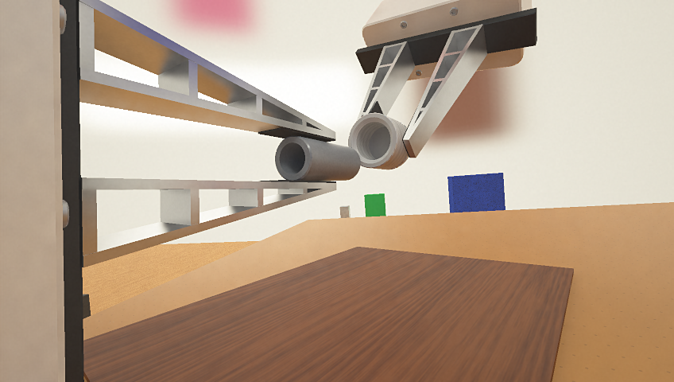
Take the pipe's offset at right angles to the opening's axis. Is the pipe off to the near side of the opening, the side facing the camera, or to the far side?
far

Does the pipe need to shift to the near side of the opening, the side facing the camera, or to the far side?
near

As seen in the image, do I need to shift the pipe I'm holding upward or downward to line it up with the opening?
upward

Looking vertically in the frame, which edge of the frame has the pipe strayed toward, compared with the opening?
The bottom edge

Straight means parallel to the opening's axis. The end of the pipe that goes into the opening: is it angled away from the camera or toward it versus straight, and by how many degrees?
Away from the camera, 6°
